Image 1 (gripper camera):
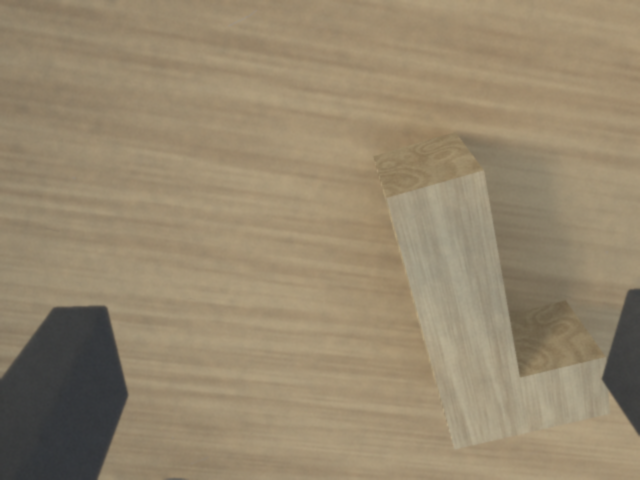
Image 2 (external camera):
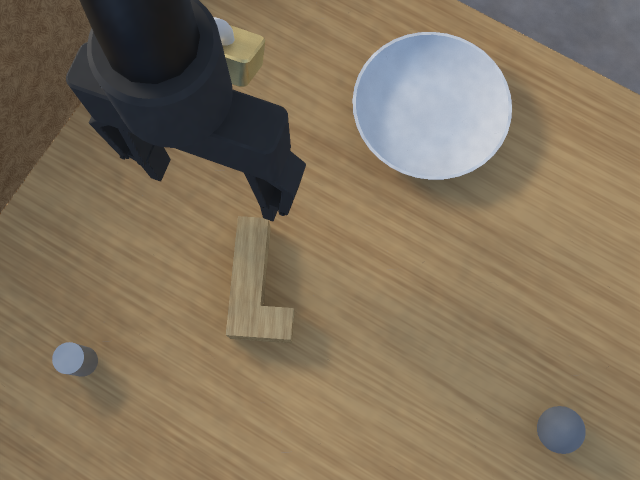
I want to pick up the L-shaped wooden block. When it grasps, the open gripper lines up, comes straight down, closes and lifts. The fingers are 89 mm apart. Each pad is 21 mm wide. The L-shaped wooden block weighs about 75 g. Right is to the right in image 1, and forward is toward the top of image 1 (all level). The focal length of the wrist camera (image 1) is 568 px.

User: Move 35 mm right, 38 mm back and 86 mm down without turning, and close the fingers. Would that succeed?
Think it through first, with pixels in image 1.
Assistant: Open fingertips: (310, 272) and (566, 264)
Their height above the table: 12 mm
Way in: clear.
The fingers overlap it by 21 mm from their tips.
Width at the pads: 33 mm
Once gripped, the pads press on it head-on.
Weight: about 75 g
Center of mass: (475, 315), 20 mm horizontally from the middle of where it's gripped
The pads can hold that.
Answer: Yes.

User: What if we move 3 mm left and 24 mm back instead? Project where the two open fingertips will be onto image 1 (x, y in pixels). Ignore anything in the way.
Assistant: (122, 449) and (566, 433)
